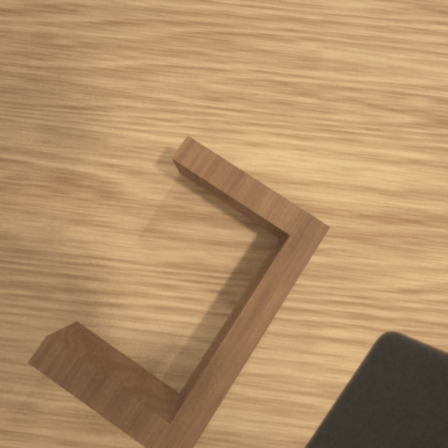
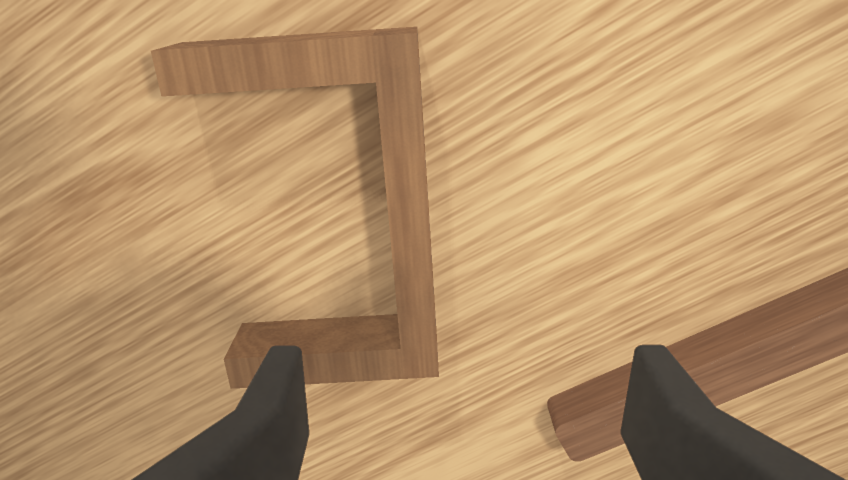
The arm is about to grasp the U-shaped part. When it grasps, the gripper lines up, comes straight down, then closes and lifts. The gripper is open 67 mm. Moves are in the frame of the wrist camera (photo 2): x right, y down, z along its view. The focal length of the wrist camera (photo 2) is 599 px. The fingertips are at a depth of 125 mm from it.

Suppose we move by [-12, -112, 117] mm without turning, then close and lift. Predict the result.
A finger hits the U-shaped part on the way in.

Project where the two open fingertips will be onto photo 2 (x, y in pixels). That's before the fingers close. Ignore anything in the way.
[332, 41] and [498, 42]

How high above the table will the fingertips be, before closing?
20 mm

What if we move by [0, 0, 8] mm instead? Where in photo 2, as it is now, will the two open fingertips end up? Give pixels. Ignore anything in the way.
[313, 385] and [614, 384]

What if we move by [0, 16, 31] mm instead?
[329, 425] and [586, 424]
